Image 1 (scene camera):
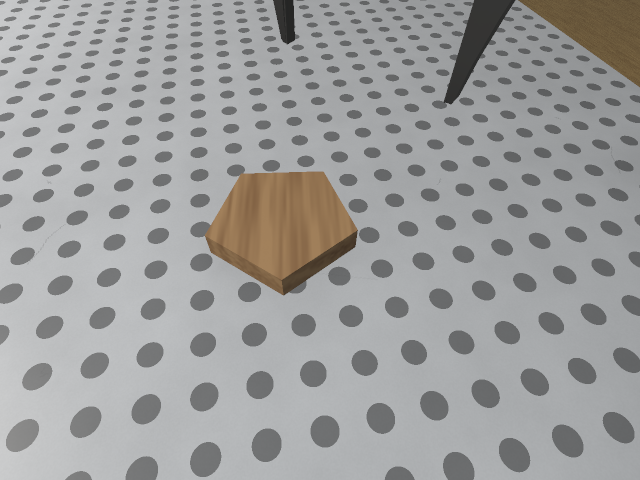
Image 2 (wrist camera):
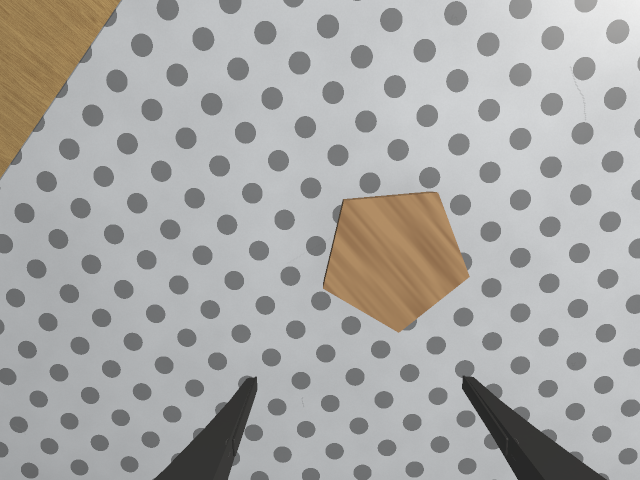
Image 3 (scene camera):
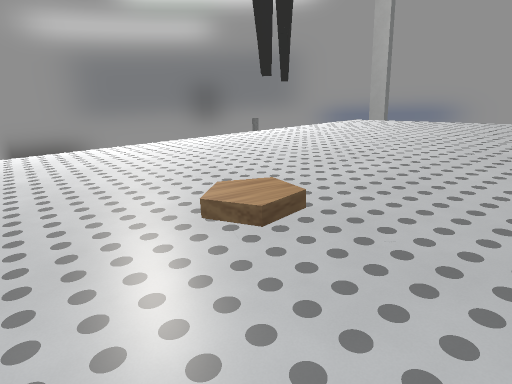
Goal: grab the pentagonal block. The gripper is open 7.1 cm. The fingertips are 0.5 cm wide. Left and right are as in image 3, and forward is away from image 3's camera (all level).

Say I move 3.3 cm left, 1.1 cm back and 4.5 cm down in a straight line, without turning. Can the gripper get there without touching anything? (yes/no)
yes
